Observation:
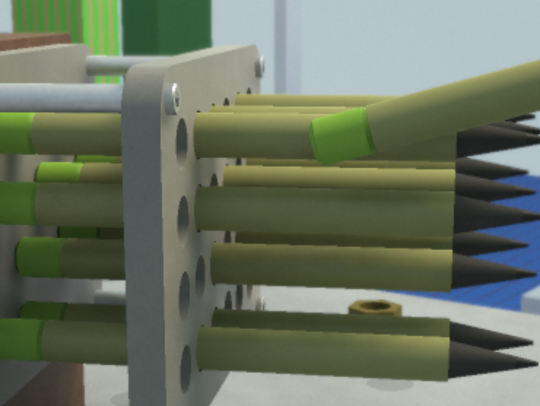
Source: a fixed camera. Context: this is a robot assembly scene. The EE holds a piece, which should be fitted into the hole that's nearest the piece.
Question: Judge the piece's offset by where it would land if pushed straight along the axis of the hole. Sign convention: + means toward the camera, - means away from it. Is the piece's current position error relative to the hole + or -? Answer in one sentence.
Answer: The error is -.
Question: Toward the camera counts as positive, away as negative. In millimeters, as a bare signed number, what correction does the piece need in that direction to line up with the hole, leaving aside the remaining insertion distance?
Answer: 4
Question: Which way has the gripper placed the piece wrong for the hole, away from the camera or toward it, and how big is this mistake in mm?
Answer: Away from the camera, 4 mm.
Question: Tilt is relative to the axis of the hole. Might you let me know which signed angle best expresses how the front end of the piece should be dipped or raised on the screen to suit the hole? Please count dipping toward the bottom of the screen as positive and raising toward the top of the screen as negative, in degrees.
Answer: -15°
